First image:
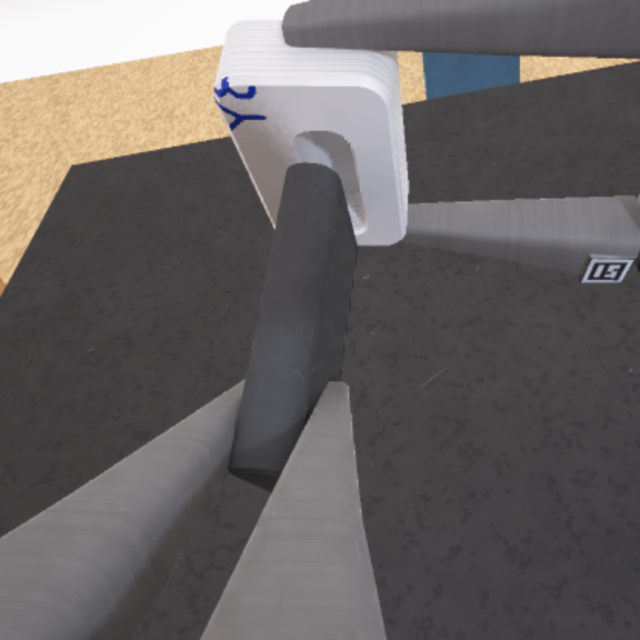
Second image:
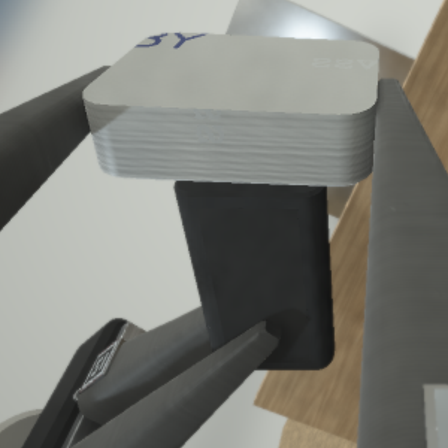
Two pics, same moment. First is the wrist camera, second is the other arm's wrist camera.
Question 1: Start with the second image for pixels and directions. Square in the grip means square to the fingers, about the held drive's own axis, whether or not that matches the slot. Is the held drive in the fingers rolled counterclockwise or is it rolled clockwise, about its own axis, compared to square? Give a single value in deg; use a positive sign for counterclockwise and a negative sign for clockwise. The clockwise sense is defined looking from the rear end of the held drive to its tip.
2
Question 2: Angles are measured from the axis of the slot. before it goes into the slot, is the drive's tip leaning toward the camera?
yes
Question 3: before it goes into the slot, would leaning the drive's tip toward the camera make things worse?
yes
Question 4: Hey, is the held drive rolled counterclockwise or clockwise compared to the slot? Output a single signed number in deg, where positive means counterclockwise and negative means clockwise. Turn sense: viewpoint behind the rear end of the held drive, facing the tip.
0
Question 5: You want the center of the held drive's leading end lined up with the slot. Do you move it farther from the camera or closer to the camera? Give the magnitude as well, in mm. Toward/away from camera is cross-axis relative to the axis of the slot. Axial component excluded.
closer, 1.4 mm
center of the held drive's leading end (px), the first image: (326, 212)
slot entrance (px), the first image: (333, 189)
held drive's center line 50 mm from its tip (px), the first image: (299, 378)
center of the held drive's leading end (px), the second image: (250, 177)
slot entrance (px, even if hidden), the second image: (266, 140)
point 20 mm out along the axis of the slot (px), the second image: (270, 200)
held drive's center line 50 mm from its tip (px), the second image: (268, 298)
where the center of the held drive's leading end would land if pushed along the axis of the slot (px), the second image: (247, 139)
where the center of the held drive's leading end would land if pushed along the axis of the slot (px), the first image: (330, 177)
